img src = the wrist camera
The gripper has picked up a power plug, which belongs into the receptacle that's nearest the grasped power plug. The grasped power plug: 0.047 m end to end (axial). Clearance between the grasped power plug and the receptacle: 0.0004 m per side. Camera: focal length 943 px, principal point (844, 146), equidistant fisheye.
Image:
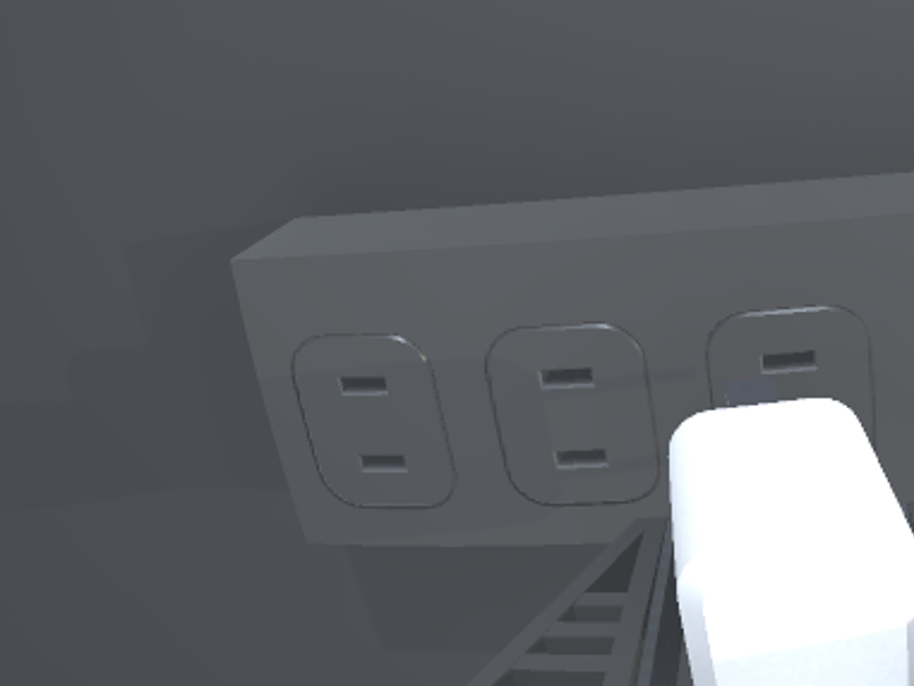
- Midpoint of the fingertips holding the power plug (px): (790, 548)
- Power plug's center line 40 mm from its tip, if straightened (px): (768, 619)

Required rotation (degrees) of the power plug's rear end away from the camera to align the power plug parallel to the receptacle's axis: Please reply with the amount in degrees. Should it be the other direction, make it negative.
0

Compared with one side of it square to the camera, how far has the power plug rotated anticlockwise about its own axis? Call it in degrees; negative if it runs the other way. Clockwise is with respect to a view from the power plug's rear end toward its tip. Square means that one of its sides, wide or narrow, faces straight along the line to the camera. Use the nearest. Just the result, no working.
-6

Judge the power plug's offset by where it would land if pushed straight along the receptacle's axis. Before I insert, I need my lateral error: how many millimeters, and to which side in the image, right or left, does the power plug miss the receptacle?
5.6 mm, left

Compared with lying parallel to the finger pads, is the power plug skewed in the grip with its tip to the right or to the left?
Left
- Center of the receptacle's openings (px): (792, 403)
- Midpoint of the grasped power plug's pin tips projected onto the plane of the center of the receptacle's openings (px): (751, 404)
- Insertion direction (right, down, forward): [-0.12, -0.19, 0.97]

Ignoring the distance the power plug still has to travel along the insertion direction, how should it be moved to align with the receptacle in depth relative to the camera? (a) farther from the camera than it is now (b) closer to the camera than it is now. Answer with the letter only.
a
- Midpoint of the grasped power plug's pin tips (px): (753, 425)

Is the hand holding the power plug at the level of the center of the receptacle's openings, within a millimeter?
No

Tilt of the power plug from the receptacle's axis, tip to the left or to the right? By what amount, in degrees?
Left, 4°

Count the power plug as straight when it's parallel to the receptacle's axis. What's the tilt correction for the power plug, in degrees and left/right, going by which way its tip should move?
4° right
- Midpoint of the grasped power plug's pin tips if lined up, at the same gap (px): (795, 425)
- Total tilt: 4°
